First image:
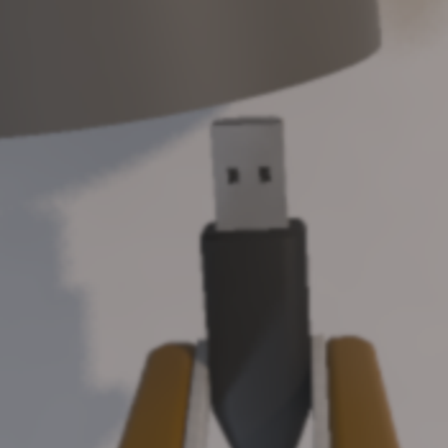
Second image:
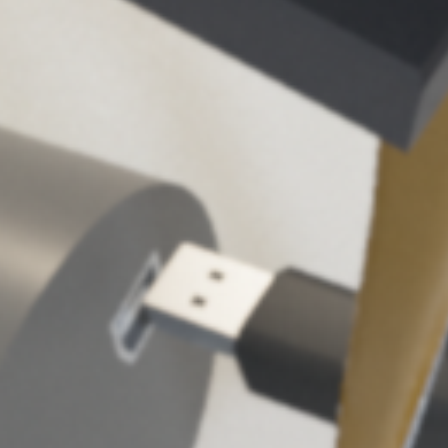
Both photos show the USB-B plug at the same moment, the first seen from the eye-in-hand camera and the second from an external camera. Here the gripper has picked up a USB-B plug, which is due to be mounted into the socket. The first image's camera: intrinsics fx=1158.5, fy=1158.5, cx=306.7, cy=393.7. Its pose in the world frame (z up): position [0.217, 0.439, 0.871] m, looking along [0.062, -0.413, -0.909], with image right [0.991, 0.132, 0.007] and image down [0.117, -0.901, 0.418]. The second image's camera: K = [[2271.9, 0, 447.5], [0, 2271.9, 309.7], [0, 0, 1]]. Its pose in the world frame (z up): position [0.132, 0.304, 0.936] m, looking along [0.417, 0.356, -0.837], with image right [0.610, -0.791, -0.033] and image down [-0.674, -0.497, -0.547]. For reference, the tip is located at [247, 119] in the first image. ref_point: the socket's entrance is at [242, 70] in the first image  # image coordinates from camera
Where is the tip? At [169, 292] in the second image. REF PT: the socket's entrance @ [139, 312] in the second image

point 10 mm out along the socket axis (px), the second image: [223, 341]
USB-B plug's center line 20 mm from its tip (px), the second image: [333, 353]
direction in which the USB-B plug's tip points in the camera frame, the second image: [-0.87, -0.31, 0.37]
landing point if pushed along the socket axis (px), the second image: [132, 279]
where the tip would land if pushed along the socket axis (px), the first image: [241, 79]
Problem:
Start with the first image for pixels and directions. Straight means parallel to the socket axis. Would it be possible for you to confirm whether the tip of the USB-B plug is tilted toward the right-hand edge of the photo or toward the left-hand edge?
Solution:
It is tilted toward the right-hand edge.
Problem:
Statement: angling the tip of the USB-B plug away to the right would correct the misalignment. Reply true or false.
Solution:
false
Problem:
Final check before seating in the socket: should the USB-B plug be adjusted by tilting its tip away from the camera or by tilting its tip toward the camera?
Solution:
It should be adjusted by tilting its tip 6° toward the camera.
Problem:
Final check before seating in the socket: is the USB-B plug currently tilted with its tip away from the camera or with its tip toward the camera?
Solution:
It is tilted with its tip 6° away from the camera.
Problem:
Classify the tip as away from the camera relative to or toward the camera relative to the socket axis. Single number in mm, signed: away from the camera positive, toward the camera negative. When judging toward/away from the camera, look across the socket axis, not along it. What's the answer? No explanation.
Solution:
-6.1
